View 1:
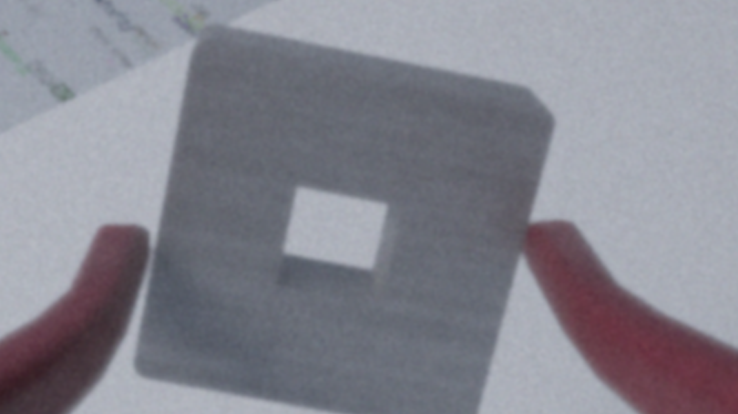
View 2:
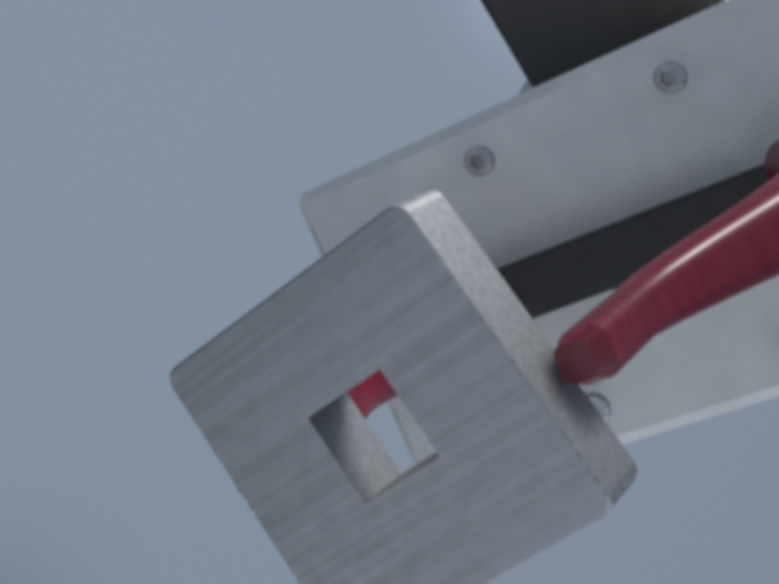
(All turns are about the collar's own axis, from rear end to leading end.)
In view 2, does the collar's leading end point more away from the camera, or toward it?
toward

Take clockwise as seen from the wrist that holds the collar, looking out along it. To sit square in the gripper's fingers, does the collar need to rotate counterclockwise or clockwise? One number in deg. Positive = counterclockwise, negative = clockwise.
12.0
